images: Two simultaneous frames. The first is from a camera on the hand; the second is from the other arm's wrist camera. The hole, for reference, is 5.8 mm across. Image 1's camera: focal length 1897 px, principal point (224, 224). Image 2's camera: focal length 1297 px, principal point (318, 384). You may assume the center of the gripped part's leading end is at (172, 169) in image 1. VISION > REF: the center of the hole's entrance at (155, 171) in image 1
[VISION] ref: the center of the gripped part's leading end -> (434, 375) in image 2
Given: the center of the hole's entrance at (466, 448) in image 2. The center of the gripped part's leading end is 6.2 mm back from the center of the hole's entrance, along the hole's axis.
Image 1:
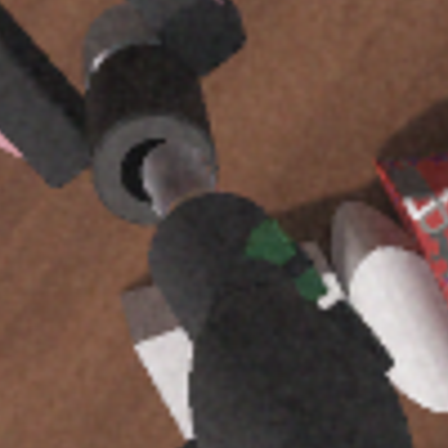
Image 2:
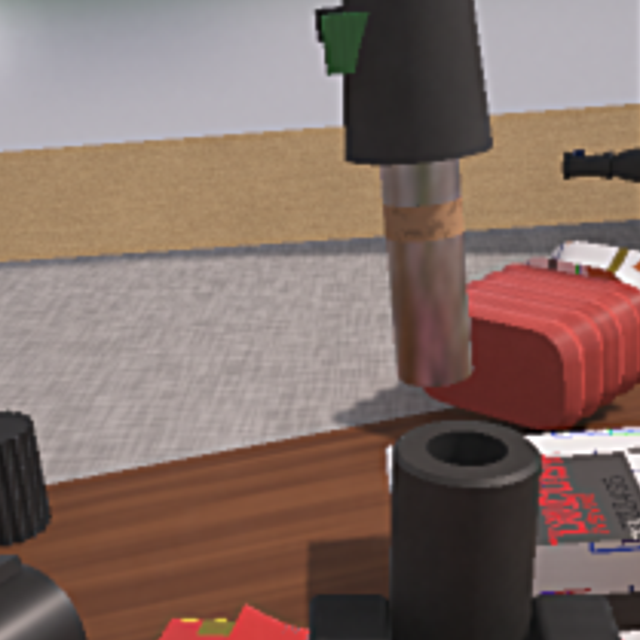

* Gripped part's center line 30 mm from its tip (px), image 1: (263, 353)
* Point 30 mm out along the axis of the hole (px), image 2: (488, 5)
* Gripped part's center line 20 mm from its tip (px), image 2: (412, 71)
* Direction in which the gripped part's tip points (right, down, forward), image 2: [0.10, 0.95, 0.31]
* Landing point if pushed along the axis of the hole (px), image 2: (431, 458)
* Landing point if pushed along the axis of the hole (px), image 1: (167, 138)
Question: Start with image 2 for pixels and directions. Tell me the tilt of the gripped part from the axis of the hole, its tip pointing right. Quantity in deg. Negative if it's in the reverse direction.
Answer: 6
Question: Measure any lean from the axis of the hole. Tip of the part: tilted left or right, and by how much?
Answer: Right by 6°
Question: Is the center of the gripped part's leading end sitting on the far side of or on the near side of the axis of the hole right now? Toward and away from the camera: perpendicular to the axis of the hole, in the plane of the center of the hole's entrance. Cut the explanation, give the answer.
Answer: Near side
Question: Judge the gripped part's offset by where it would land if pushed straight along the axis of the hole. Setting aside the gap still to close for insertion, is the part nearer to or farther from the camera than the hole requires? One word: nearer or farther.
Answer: nearer
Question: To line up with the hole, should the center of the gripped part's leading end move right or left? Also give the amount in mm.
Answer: Right, 2.4 mm
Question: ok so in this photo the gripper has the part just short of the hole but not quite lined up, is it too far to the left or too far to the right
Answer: too far to the left
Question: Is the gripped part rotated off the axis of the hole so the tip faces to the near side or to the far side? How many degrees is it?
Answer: Near side, 4 degrees
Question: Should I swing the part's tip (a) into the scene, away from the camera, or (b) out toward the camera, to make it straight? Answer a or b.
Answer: a
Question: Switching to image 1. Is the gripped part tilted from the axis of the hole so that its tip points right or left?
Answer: Left
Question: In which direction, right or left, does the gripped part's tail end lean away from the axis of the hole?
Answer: Right
